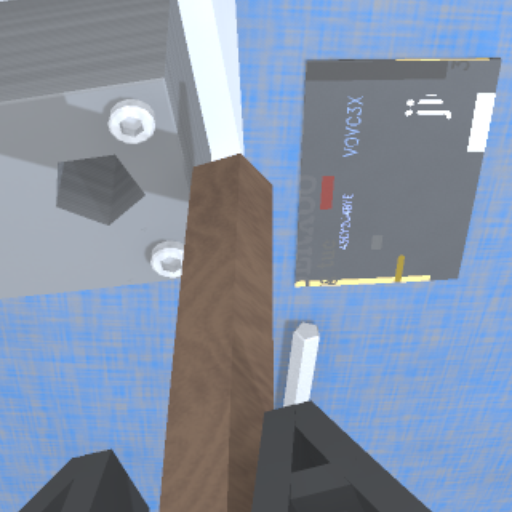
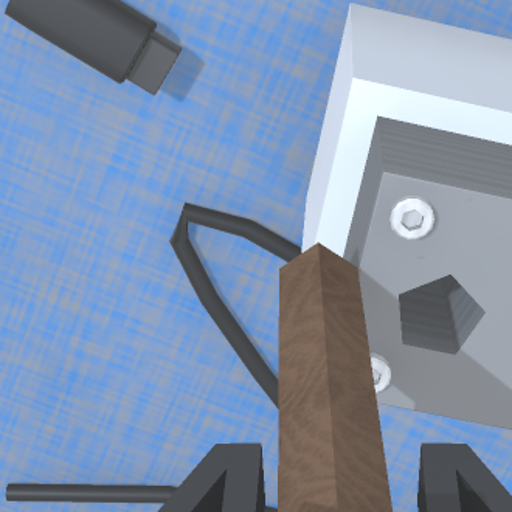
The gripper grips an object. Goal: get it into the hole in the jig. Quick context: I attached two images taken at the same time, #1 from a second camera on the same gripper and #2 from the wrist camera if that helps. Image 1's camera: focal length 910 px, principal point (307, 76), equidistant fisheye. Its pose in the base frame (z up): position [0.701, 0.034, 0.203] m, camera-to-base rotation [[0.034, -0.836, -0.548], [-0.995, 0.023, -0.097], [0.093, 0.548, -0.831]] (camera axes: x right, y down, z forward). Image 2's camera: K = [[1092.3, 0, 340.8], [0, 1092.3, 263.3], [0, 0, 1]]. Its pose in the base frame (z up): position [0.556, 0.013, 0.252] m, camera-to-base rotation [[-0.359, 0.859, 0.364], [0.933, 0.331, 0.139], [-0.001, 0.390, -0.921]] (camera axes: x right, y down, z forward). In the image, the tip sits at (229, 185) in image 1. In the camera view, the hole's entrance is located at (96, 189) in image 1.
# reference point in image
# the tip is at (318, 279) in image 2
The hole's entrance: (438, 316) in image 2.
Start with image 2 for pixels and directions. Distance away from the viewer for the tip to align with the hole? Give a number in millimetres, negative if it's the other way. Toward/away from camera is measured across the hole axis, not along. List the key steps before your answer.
Image 2: tip at (318, 279), hole at (438, 316)
Image 1: tip at (229, 185), hole at (96, 189)
Let g be the gap along the axis, d the offset away from image 2's camera, and s the offset to the right in image 2
s ≈ -17.5 mm
In image 2 it looks -8.5 mm out along the axis: 0.44 g + 0.89 d + 0.11 s = -8.5
In image 1 it looks -3.1 mm out along the axis: 0.65 g - 0.6 d + 0.46 s = -3.1
Solving: g = 0.5 mm, d = -7.7 mm
Final answer: 7.7
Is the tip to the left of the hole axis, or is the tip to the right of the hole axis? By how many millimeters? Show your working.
Tip at (318, 279), hole at (438, 316)
Gap along the axis ≈ 0.5 mm
Pushed straight in, it lands at (318, 278)
Its miss has a component of 117.0 px to the left
Scale that way ≈ 6.68 px/mm
Offset = 117.0 / 6.68 = 17.5 mm
Final answer: Left, 17.5 mm
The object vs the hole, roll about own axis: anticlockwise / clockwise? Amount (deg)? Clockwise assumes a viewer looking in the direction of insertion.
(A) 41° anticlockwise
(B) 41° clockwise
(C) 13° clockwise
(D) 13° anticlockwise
D
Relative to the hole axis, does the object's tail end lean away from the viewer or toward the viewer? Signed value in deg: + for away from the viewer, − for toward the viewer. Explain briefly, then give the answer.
If it were straight, the object would be seen about 24° from end-on
It's seen about 26° from end-on
Its tail end leans 26 - 24 = 2° away from the viewer, so its tip points toward the viewer
Final answer: 2
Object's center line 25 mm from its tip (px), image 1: (222, 315)
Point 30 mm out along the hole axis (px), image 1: (76, 351)
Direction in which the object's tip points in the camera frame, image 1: [-0.03, -0.53, 0.85]
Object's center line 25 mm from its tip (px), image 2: (324, 365)
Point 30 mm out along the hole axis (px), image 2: (458, 420)
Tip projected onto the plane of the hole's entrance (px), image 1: (229, 183)
